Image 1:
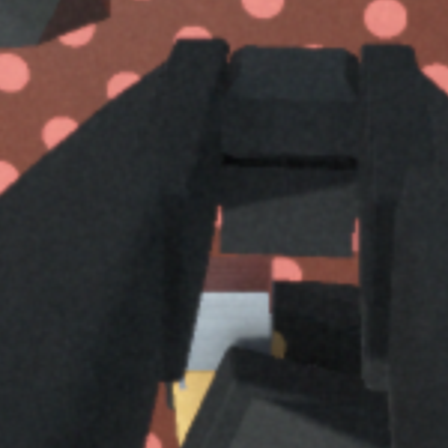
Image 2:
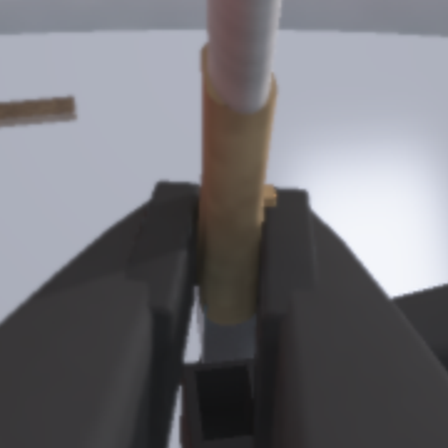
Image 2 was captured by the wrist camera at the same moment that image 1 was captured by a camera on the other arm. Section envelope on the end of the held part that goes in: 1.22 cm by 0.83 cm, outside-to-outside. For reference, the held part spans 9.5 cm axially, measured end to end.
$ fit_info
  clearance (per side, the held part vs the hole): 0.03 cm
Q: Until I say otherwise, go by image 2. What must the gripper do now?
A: Swing the held part's rear end 2.1° away from the viewer, pivoting on its tip. Move the held part 1.1 mm to the right and 8.2 mm toward the viewer. Then push it straight in.
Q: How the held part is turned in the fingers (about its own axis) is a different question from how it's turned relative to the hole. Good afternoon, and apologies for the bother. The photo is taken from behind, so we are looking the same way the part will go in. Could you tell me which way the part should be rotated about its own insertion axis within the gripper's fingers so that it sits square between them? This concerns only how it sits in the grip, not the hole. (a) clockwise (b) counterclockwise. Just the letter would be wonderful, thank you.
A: a
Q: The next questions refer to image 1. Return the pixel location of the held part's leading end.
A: (225,273)
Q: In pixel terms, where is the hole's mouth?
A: (288,228)
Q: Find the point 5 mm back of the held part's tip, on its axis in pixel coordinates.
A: (226,306)
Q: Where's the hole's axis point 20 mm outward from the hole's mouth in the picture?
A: (284,357)
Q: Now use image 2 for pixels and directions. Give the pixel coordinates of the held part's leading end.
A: (223,330)
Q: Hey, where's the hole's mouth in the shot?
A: (226,401)
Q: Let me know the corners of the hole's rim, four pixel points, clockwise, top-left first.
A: (194,370), (247,364), (259,434), (203,441)
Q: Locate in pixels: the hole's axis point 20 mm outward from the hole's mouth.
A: (230,317)
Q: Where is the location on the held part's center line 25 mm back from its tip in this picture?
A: (229,223)
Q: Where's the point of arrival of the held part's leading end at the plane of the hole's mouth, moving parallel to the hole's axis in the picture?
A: (221,357)
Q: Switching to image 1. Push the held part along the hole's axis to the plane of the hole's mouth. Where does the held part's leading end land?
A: (225,228)
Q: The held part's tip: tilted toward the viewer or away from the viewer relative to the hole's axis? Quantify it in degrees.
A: 0.1° away
